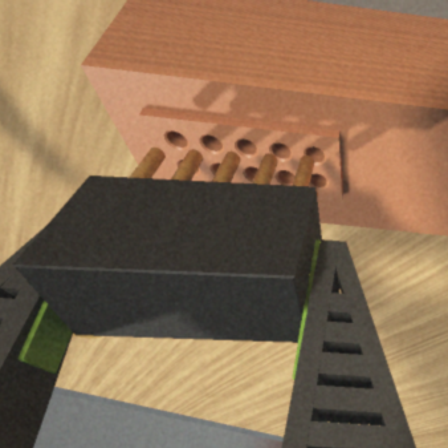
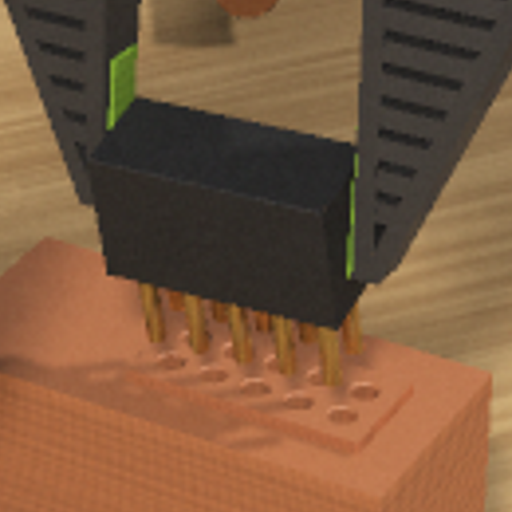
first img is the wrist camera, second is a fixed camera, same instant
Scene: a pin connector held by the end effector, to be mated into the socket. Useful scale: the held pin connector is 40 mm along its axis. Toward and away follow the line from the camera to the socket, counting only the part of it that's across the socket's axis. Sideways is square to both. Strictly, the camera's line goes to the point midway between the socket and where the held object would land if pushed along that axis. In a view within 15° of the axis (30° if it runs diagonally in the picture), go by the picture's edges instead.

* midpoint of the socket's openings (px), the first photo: [250, 162]
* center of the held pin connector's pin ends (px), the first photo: [237, 174]
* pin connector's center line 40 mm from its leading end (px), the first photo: [175, 309]
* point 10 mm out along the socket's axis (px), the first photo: [240, 192]
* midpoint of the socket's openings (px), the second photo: [267, 375]
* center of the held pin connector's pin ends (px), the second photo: [254, 342]
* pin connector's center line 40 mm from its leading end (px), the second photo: [226, 152]
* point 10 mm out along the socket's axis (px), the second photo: [268, 324]
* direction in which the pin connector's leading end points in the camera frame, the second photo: [0.14, 0.71, 0.69]
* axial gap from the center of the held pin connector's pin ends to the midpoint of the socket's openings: 8.9 mm
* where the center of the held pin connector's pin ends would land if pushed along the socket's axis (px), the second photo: [254, 387]
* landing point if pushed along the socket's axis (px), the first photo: [246, 147]

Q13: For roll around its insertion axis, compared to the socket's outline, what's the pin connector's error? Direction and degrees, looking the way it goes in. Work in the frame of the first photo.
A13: Counterclockwise 2°

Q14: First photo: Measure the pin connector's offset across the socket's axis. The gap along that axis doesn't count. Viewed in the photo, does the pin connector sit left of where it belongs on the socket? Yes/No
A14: Yes

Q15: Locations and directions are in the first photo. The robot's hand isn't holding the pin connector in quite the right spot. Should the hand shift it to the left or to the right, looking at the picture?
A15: It should shift it to the right.

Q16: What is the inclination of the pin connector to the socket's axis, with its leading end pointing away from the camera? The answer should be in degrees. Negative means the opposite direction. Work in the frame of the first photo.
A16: +11

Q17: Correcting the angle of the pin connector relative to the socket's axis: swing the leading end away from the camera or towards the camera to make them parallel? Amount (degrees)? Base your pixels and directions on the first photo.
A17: towards, 11°

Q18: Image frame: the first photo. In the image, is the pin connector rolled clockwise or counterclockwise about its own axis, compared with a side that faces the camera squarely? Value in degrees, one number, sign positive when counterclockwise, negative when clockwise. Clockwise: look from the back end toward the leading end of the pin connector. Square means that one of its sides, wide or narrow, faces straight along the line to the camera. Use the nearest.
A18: +32

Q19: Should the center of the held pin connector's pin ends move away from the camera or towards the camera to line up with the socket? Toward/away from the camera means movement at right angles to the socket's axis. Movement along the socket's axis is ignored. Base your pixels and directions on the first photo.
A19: away

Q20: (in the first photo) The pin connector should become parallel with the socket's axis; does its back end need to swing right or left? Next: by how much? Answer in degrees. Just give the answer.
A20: right, 3°

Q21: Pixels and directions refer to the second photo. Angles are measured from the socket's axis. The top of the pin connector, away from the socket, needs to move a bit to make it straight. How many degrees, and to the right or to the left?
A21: 7° to the right

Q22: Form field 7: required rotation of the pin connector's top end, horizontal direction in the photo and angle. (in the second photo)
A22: Right, 7°
